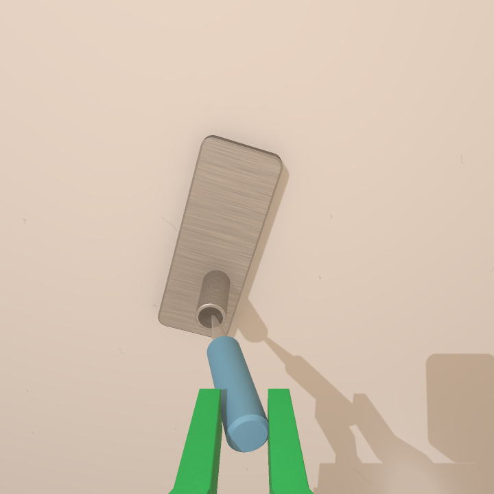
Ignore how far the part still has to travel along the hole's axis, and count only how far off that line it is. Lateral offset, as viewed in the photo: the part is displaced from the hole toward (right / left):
Right
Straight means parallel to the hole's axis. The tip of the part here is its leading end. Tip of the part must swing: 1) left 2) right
2
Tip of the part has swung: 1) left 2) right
1
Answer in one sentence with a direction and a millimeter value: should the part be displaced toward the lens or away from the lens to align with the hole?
It should be displaced 1.0 mm away from the lens.
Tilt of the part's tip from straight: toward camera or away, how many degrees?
Away, 8°
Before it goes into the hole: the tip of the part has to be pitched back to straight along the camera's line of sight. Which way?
Toward the lens
